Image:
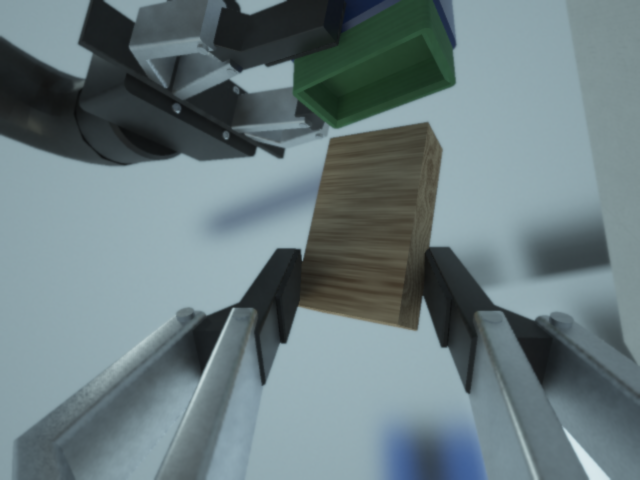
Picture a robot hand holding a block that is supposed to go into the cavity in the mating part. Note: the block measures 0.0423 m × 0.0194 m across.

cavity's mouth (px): (372, 89)
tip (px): (384, 142)
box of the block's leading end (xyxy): [331, 121, 441, 158]
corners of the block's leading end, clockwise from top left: (331, 137), (427, 121), (441, 147), (352, 158)
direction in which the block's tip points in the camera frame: [0.20, -0.95, 0.22]
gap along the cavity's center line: 16.3 mm
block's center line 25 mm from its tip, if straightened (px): (386, 199)
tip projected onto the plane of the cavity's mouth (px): (383, 107)
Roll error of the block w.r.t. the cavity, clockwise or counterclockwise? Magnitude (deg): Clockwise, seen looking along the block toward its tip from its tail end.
1° clockwise
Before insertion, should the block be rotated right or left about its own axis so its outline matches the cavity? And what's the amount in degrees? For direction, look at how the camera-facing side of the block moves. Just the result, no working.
1° left
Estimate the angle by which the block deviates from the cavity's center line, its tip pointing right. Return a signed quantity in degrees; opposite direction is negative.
11
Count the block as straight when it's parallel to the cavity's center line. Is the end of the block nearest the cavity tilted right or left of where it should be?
right
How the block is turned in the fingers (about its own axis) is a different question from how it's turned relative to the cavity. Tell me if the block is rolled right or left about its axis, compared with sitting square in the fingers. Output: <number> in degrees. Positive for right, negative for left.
-27
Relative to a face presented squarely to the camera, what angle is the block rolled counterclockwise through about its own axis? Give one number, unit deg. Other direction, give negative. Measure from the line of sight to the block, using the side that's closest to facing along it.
29
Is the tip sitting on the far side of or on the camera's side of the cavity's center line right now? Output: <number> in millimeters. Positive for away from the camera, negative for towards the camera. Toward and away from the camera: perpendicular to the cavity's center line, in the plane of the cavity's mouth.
12.9
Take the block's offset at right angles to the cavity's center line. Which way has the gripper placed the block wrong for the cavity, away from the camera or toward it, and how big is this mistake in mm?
Away from the camera, 12.9 mm.
